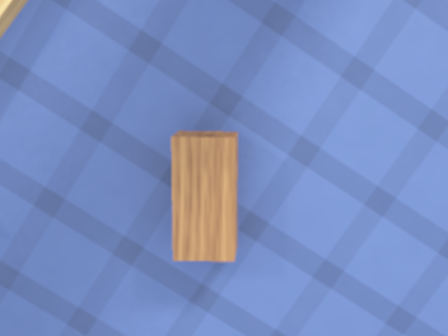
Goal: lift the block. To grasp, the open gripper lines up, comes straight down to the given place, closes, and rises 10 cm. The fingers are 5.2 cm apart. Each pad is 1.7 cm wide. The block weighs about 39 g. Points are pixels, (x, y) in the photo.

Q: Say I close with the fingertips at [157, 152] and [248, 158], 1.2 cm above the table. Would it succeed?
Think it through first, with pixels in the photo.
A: Way in: clear.
The fingers overlap it by 1.3 cm from their tips.
Width at the pads: 3.6 cm
Once gripped, the pads press on it head-on.
Weight: about 39 g
Center of mass: [206, 194], 2.3 cm horizontally from the middle of where it's gripped
The pads can hold that.
Answer: Yes
